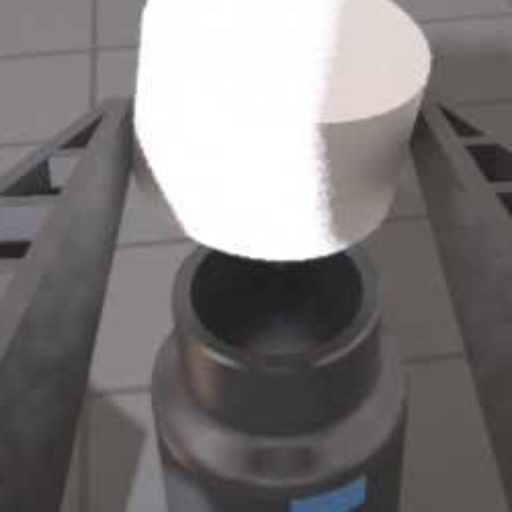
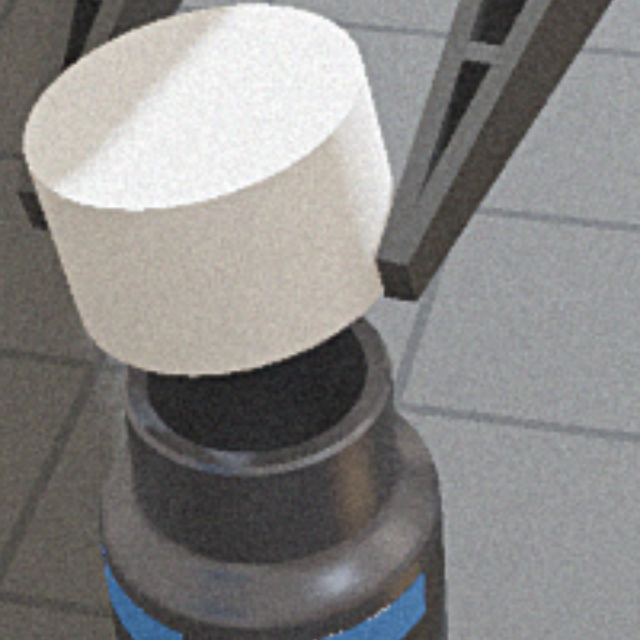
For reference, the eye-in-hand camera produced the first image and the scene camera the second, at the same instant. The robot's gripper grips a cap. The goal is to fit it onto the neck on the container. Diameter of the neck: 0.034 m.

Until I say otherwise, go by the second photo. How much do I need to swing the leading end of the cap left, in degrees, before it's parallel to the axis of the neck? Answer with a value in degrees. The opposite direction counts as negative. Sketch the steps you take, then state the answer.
Leading end at [241, 265]
20 mm back along its center line: [200, 129]
If it were straight, that would be at [227, 133]
The difference has a component of 26.8 px left
At about 8.73 px/mm, that's 26.8 / 8.73 = 3.1 mm
Its rear end leans asin(3.1 / 20) = 9° that way, so its leading end points right
Final answer: 9
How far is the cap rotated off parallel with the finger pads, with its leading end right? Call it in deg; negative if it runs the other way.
10
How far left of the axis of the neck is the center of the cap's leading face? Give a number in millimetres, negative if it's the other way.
0.5
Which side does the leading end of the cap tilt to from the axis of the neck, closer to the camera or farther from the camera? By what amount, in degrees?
4° closer
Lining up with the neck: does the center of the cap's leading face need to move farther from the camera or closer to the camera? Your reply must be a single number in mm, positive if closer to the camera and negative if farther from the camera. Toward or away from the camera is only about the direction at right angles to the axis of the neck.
-4.4
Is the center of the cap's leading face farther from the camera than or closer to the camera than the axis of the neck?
Closer
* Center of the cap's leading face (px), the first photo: [263, 167]
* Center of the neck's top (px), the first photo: [276, 287]
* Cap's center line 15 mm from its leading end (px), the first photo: [278, 86]
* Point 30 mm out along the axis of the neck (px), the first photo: [272, 140]
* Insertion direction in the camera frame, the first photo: [0.03, 0.78, 0.62]
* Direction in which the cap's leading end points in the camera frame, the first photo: [-0.14, 0.77, 0.62]
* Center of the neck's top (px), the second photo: [256, 373]
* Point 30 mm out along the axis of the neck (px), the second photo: [237, 187]
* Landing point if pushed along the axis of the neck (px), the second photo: [255, 398]
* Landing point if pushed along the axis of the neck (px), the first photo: [267, 269]
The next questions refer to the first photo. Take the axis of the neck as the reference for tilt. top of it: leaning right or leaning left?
right
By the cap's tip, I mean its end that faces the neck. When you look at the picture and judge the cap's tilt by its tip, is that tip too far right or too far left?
The tip is too far left.
